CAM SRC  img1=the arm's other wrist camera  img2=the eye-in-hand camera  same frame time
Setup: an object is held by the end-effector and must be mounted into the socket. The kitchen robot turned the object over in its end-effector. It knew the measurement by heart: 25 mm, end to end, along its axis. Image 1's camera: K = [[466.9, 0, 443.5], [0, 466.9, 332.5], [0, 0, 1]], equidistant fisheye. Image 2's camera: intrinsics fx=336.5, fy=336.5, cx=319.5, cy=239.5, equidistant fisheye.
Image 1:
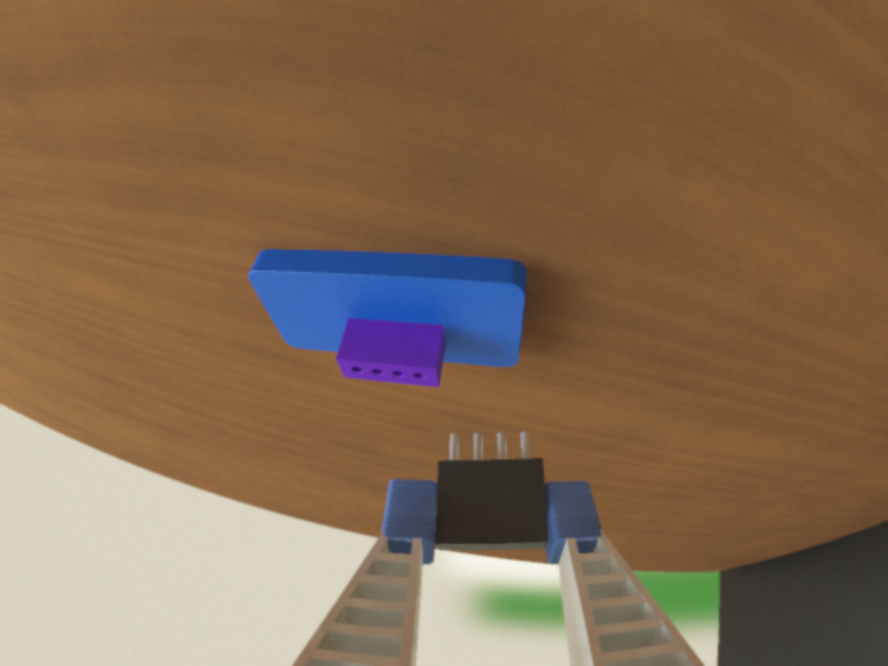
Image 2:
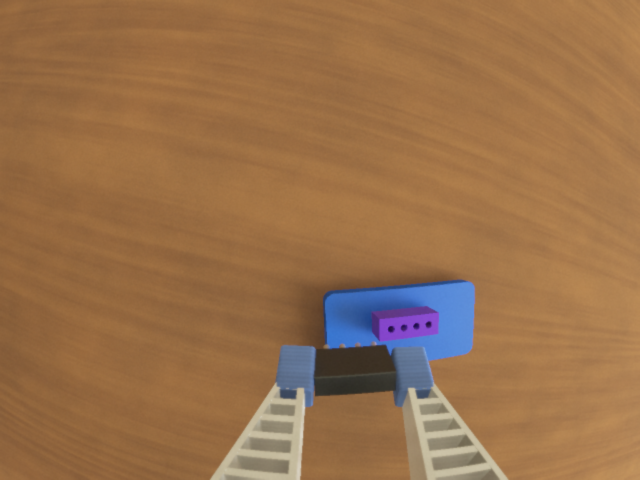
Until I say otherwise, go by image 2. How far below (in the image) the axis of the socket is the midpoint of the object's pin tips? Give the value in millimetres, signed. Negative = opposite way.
1.3
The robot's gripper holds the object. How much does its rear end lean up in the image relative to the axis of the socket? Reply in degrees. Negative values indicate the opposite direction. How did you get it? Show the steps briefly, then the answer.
Leading end at (349, 345)
20 mm back along its center line: (354, 375)
If it were straight, that would be at (363, 369)
The difference has a component of 6.0 px down in the image
At about 3.3 px/mm, that's 6.0 / 3.3 = 1.8 mm
Its rear end leans asin(1.8 / 20) = 5° that way, so its leading end points up in the image
Answer: -5
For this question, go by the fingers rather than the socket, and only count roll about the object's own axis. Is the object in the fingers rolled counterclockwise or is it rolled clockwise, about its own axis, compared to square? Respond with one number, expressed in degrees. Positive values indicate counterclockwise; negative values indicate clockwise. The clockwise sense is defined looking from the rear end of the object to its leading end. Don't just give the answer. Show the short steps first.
Across its leading end, its midline runs from (323, 347) to (375, 343)
Square in the fingers, that would run from (323, 345) to (375, 345)
So it's rolled about 5° counterclockwise
Answer: 5
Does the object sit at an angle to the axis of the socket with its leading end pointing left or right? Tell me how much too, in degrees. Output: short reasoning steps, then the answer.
Leading end at (349, 345)
20 mm back along its center line: (354, 375)
If it were straight, that would be at (363, 369)
The difference has a component of 8.4 px left
At about 3.63 px/mm, that's 8.4 / 3.63 = 2.3 mm
Its rear end leans asin(2.3 / 20) = 7° that way, so its leading end points right
Answer: 7° right
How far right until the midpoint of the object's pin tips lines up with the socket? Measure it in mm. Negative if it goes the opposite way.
25.4
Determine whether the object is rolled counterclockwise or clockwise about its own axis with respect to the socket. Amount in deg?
1° counterclockwise
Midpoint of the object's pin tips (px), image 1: (489, 434)
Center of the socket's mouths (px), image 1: (387, 373)
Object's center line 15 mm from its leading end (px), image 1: (491, 499)
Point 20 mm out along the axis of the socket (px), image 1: (369, 451)
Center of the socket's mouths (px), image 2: (410, 327)
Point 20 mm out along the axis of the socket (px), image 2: (431, 343)
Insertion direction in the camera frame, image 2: [-0.09, -0.03, 1.00]
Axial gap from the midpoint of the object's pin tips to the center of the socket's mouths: 12.8 mm
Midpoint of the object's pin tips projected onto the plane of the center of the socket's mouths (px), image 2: (343, 334)
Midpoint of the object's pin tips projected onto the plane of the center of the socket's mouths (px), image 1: (495, 383)
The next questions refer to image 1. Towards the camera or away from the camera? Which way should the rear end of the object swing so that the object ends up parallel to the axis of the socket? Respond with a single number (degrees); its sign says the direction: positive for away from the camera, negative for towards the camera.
6
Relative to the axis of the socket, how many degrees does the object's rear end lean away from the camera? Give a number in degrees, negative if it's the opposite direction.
-6
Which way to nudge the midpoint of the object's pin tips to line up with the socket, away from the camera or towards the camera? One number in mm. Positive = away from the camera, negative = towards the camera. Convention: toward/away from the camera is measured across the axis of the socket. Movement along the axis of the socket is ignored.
4.2
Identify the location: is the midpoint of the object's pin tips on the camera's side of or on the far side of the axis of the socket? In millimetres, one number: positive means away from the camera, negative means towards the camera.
-4.2
